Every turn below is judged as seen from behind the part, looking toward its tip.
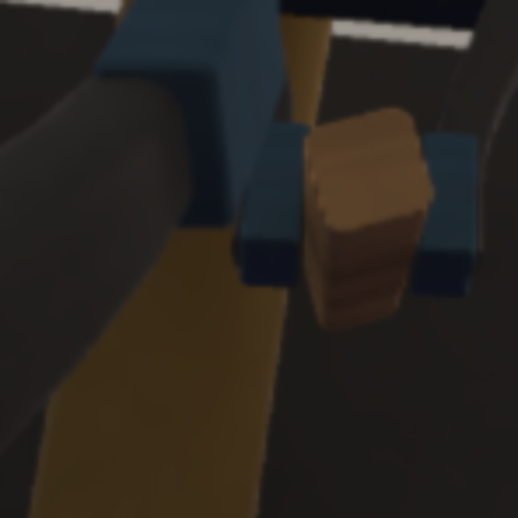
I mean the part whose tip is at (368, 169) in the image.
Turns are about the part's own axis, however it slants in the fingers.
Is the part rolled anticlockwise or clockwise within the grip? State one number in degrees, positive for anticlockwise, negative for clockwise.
-19
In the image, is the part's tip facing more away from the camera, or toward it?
toward
